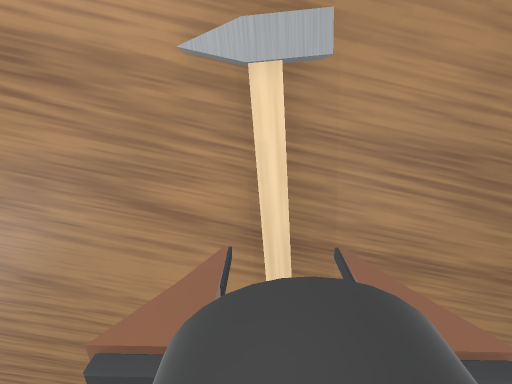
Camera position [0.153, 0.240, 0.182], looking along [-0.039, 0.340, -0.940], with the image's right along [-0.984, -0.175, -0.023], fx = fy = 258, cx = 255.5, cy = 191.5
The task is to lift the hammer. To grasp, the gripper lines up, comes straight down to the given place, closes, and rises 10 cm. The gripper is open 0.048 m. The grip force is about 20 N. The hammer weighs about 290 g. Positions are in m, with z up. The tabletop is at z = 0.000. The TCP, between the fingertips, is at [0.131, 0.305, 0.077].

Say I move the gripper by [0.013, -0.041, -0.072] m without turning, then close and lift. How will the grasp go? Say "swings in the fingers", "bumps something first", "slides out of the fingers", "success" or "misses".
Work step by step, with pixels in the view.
Open fingertips: [232, 138] and [303, 138]
Their height above the table: 0.005 m
Way in: clear.
The fingers overlap it by 0.012 m from their tips.
Width at the pads: 0.019 m
Once gripped, the pads press on it head-on.
Weight: about 290 g
Center of mass: [269, 63], 0.045 m horizontally from the middle of where it's gripped
The pads can hold that.
Answer: success
